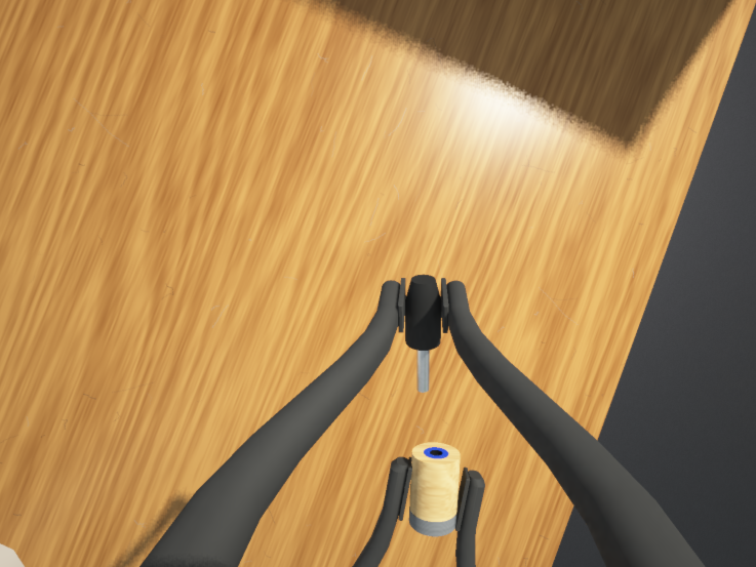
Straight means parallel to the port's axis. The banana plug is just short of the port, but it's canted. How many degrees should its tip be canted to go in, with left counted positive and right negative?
+2°

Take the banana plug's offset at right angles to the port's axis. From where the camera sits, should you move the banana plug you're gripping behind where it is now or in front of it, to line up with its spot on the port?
Behind

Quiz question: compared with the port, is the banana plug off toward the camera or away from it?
Toward it

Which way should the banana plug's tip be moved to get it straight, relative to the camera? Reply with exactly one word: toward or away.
toward

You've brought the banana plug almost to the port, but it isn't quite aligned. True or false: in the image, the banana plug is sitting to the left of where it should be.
True

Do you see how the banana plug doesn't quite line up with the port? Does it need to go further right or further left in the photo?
It needs to go further right.

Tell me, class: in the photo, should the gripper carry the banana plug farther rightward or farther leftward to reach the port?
It should carry it farther rightward.
